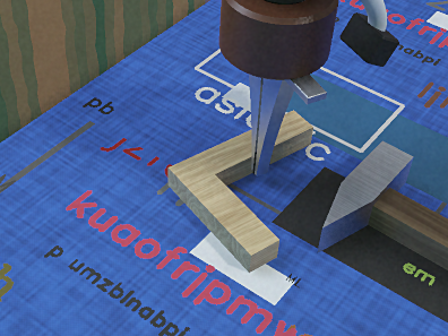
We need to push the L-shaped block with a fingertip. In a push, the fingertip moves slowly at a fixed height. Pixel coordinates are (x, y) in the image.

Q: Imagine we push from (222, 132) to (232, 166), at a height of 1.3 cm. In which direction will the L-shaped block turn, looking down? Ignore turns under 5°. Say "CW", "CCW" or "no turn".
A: no turn
